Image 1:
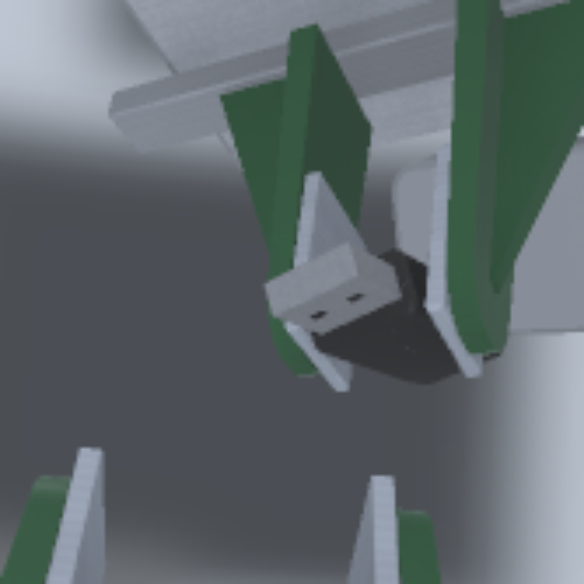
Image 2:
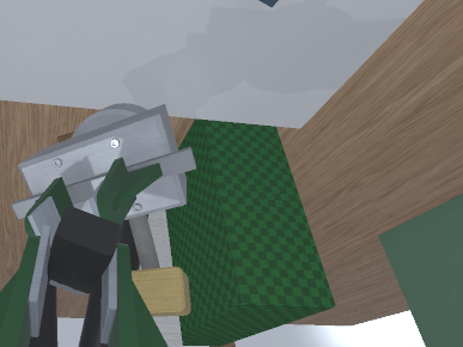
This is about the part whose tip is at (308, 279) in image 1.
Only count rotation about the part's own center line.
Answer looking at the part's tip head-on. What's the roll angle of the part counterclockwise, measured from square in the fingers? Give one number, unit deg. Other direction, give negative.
14

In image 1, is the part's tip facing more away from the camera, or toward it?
Toward

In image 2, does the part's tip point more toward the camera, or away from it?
Away

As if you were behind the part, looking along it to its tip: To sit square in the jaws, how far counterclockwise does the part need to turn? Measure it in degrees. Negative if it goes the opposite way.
14

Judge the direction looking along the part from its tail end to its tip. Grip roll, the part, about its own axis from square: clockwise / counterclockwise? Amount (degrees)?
14° clockwise
